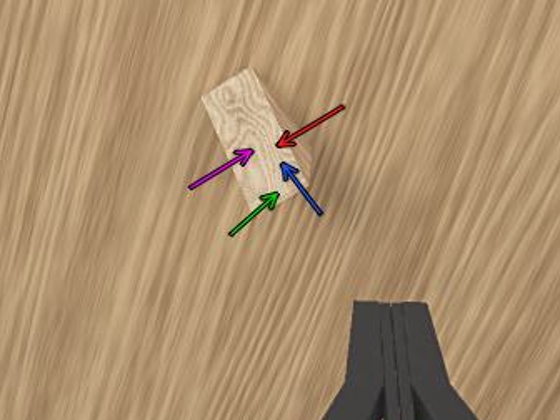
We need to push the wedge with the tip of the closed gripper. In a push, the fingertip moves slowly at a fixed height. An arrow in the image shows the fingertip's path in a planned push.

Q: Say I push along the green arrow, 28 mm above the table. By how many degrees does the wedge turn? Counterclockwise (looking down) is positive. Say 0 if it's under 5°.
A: 24
